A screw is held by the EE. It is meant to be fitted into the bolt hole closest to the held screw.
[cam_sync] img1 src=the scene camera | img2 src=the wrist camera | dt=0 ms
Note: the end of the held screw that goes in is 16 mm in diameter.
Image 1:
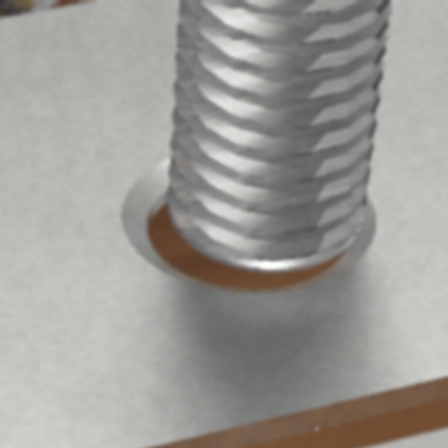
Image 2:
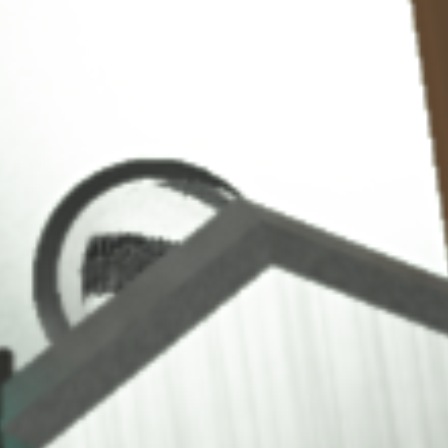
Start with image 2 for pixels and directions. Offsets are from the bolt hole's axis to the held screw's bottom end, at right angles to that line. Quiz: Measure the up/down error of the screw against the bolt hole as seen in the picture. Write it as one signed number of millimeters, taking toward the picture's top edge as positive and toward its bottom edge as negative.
+1 mm

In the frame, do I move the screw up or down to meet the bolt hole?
down

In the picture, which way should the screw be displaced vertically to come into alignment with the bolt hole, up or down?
Down

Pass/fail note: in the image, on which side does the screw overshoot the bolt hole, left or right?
Right

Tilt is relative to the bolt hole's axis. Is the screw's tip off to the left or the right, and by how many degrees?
The left, 6.2°

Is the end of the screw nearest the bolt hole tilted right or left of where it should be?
left
